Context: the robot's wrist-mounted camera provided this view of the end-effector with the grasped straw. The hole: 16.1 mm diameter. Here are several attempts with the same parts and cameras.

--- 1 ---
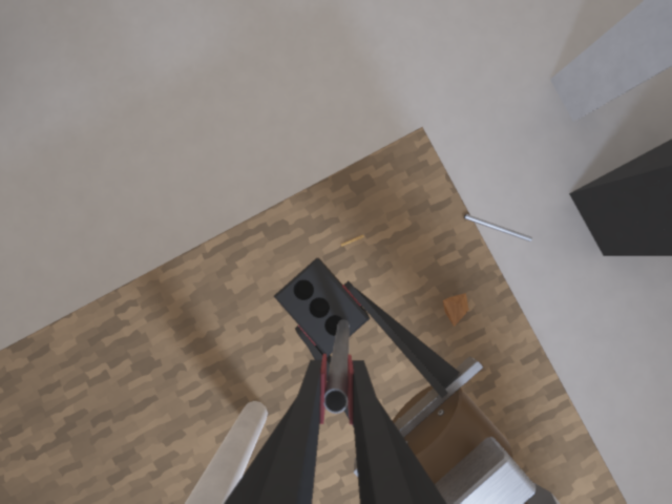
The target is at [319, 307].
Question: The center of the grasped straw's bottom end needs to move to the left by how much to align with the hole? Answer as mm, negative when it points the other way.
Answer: 18.8
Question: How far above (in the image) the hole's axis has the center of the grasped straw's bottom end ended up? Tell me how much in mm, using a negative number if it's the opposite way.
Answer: -13.3
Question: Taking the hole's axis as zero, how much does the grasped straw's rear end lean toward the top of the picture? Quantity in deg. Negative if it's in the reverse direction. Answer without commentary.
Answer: 0

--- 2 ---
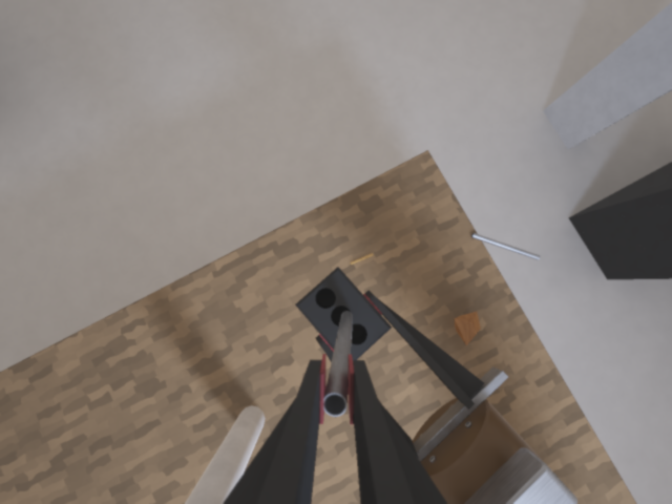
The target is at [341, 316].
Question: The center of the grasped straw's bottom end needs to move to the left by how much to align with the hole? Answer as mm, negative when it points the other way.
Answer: 4.5
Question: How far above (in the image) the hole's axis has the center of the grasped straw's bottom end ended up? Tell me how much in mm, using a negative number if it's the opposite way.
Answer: -0.2
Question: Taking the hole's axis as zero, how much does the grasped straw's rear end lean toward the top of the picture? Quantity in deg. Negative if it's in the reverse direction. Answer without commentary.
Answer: -9

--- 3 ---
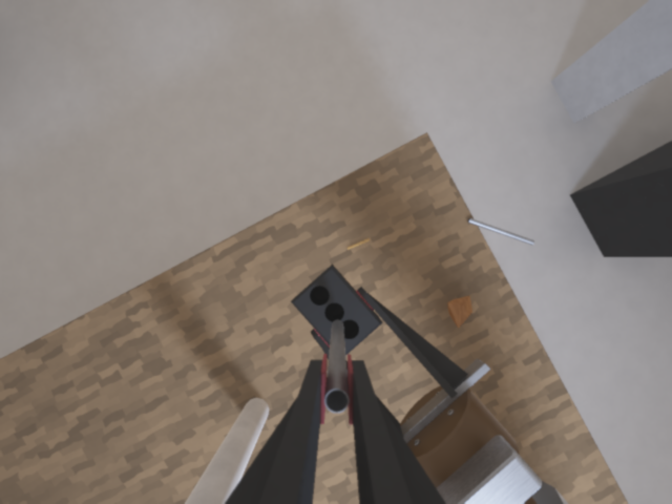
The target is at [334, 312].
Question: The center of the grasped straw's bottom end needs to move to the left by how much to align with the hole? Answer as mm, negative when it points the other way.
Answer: 2.6
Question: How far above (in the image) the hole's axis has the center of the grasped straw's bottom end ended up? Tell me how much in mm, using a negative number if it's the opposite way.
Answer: -7.6
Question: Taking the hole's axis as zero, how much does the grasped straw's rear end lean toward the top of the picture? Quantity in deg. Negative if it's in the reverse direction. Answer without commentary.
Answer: 0

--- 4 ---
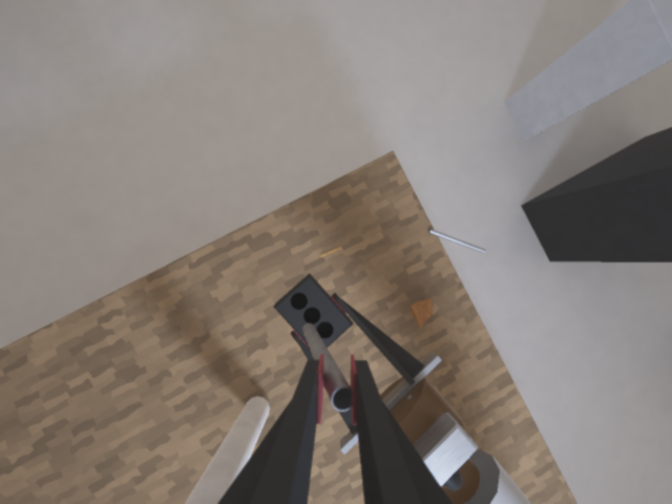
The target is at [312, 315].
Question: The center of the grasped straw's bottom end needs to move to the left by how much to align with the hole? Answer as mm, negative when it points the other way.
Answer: -3.3
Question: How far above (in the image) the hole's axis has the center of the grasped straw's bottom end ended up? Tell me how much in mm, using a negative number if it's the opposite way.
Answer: -0.6
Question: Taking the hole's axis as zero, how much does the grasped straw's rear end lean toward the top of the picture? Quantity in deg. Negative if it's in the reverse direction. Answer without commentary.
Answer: 1

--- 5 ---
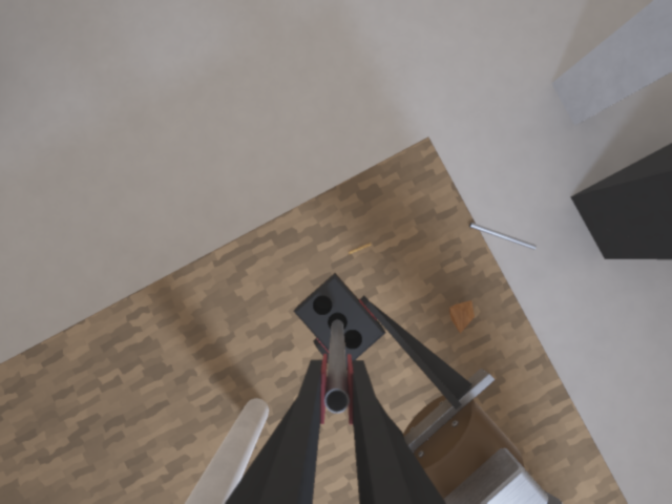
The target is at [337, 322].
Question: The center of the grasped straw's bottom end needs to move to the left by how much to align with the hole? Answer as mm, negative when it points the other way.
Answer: 0.0
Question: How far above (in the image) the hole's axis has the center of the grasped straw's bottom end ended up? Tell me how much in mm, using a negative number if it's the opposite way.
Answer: 0.0
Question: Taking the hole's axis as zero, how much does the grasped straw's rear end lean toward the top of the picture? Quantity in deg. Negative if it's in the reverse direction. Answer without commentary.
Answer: 0

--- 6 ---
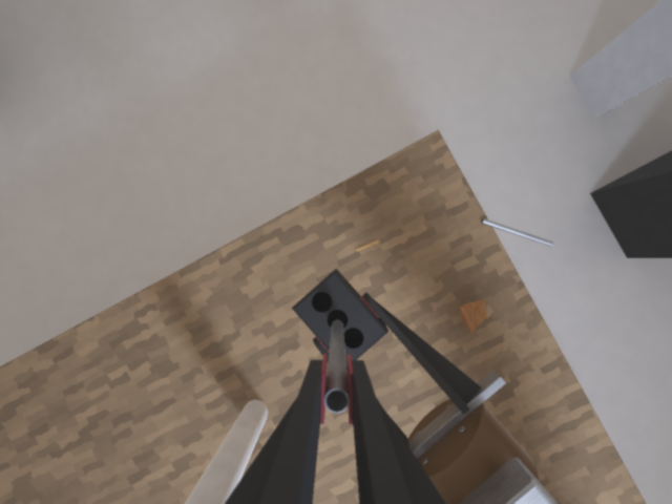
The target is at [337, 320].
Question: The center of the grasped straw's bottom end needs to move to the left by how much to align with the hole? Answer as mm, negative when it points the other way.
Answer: -0.1
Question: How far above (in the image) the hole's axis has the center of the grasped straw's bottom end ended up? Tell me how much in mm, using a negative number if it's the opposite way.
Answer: -4.3
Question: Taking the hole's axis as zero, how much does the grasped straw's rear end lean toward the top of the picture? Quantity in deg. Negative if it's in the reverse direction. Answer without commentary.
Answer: 0

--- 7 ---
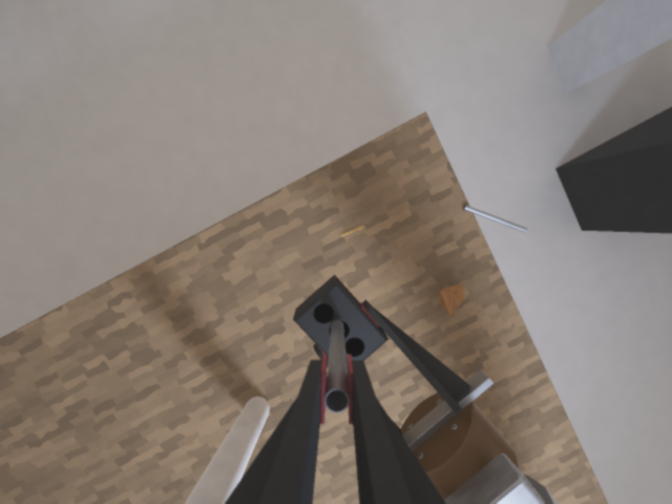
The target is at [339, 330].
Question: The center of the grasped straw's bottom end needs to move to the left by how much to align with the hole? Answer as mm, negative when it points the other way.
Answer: -0.9
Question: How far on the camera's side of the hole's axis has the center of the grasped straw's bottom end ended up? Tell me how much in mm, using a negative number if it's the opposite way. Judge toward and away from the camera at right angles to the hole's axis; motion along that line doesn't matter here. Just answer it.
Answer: 5.2
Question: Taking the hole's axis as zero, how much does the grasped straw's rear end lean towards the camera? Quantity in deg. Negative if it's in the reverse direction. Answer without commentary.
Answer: 7

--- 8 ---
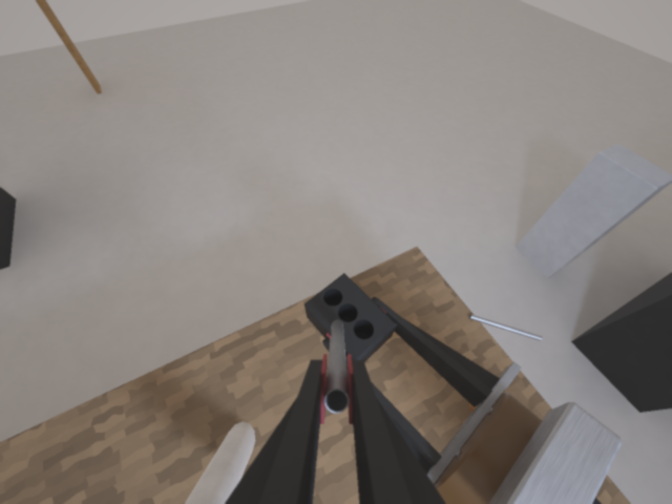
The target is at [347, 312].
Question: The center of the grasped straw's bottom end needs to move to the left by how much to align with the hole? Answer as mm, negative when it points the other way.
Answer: -7.7
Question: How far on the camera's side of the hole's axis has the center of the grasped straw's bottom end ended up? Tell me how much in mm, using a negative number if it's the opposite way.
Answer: 13.7
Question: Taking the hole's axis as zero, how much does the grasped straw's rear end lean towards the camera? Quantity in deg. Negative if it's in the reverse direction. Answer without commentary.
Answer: 33
